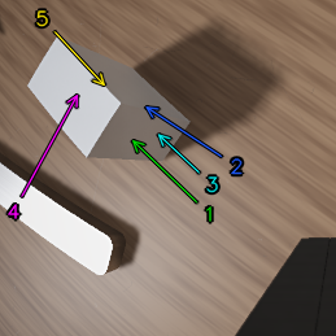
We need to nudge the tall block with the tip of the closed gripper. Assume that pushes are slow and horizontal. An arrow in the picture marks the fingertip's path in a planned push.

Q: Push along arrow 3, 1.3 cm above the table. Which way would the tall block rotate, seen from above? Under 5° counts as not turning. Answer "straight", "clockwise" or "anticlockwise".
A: straight
